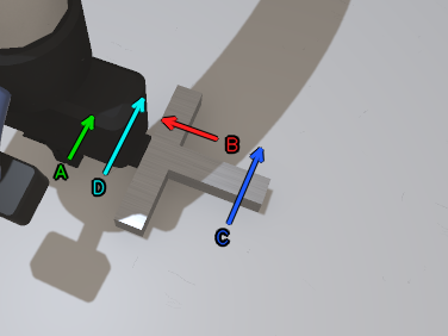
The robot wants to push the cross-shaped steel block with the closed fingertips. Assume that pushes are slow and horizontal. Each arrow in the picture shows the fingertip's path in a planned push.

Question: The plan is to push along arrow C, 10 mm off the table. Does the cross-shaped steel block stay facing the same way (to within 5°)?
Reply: No.

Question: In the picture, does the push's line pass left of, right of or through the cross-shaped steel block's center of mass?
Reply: Right of it

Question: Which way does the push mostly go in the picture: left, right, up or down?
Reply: up
